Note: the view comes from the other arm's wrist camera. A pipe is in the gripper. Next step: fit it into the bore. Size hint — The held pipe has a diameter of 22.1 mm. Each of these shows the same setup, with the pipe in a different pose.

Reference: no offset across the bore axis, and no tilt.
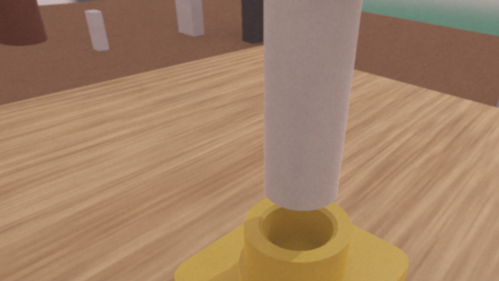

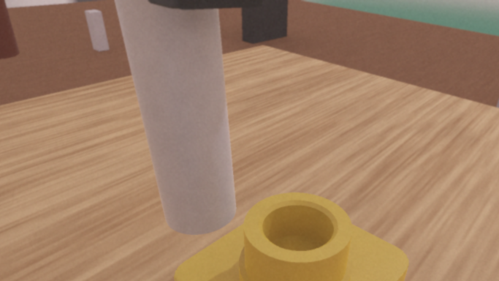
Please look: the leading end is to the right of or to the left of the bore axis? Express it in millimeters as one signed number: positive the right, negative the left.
-30.6
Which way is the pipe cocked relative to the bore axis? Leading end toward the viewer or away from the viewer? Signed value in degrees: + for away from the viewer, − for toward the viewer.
1
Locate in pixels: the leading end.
[201, 211]
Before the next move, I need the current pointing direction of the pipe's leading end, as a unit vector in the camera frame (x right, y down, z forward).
[-0.04, 0.82, 0.57]

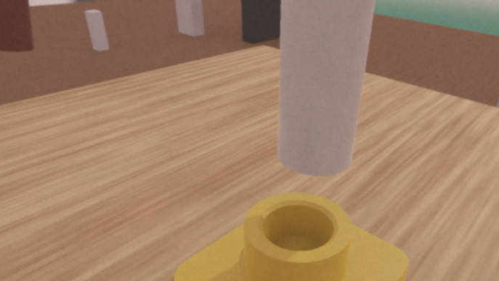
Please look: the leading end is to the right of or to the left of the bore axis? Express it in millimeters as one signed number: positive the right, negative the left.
3.5
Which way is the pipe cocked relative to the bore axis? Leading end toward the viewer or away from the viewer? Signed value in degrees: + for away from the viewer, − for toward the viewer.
0
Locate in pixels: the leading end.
[314, 156]
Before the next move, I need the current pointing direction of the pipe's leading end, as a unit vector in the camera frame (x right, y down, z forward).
[-0.06, 0.83, 0.55]

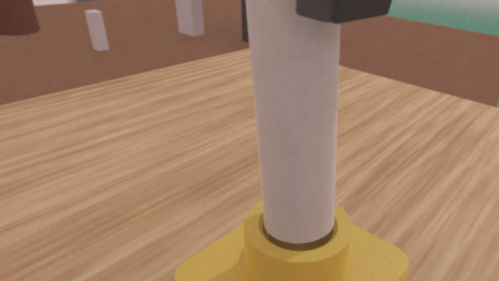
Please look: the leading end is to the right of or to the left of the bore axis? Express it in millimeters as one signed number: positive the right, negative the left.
0.2
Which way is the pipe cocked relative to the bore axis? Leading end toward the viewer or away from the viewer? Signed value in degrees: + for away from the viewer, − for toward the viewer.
-3
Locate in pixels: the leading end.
[299, 221]
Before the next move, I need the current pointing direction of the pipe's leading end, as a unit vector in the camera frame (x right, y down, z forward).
[0.01, 0.86, 0.50]

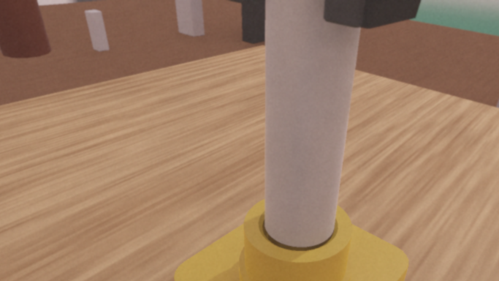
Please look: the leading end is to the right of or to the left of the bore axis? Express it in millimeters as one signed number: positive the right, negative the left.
0.3
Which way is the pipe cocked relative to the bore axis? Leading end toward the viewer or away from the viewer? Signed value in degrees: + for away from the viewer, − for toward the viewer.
0
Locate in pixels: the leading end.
[299, 223]
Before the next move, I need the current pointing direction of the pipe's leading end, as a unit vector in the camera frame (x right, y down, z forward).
[-0.07, 0.83, 0.55]

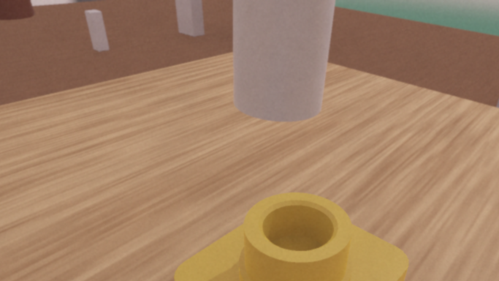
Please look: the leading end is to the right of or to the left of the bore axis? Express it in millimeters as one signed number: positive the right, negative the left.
-7.2
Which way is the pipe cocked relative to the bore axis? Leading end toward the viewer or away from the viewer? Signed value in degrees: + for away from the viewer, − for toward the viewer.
0
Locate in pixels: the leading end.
[277, 103]
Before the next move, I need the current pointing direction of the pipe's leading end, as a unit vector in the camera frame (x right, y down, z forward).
[-0.10, 0.83, 0.55]
